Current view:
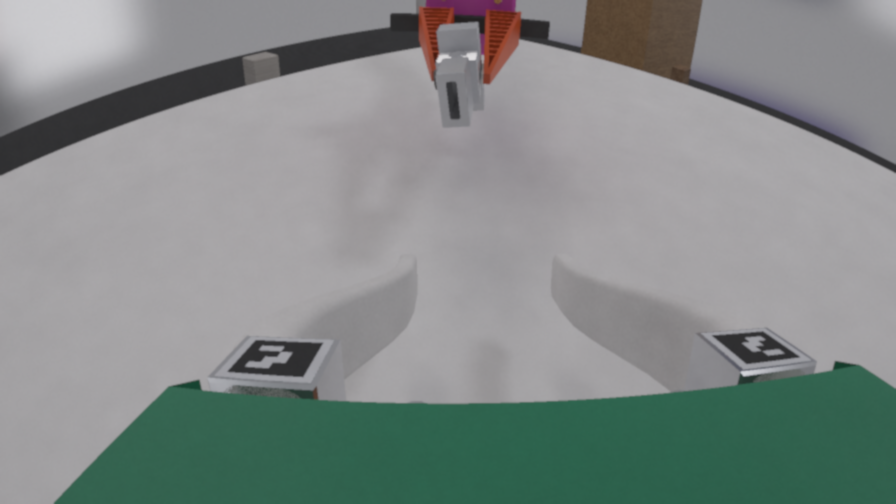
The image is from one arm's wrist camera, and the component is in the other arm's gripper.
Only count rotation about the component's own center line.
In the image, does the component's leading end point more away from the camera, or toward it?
toward

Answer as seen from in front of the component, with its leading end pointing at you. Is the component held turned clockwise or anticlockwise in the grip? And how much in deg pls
anticlockwise, 8°
